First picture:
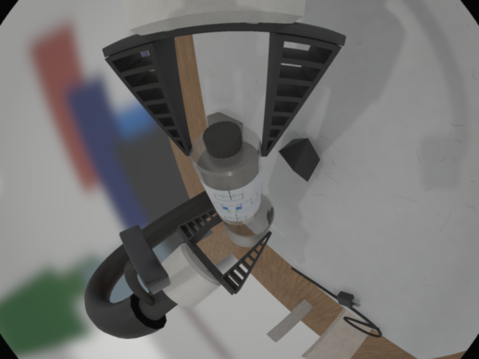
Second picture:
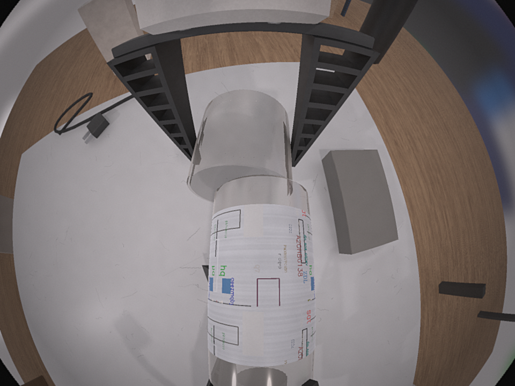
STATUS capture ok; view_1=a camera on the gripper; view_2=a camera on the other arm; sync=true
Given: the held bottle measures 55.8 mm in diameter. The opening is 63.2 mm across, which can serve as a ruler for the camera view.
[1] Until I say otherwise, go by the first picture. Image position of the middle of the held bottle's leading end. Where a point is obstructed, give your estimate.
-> [238, 204]

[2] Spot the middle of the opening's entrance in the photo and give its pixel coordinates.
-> [247, 211]

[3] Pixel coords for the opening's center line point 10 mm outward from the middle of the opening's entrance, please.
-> [248, 208]

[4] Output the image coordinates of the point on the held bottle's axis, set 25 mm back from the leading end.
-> [236, 195]

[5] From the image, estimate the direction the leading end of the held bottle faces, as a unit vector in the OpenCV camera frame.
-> [0.09, 0.54, 0.83]

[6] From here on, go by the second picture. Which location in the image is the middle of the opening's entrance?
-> [239, 191]

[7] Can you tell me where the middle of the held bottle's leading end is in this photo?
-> [261, 196]

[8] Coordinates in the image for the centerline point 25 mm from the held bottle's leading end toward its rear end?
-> [261, 237]

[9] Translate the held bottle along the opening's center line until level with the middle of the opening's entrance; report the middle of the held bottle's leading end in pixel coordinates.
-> [261, 189]

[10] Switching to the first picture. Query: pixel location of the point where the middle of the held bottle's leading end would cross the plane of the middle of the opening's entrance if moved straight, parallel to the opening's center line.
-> [238, 206]

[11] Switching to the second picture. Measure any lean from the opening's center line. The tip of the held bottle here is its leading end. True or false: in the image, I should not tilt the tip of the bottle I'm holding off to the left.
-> True

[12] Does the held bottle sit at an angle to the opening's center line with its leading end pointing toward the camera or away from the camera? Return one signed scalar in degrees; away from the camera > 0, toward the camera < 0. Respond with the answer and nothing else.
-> 3

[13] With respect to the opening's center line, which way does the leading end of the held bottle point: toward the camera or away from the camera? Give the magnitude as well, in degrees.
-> 3 degrees away

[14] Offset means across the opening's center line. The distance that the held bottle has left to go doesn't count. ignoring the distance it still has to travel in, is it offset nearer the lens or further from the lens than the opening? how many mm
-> nearer the lens, 4 mm

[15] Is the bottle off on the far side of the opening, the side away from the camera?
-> No

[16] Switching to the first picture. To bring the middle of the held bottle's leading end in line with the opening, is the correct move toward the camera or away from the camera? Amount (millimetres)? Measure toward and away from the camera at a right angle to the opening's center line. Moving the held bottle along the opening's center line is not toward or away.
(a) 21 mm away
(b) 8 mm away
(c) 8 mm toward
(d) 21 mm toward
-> c

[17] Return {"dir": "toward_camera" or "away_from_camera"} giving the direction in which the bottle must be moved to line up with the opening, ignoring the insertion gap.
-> {"dir": "toward_camera"}
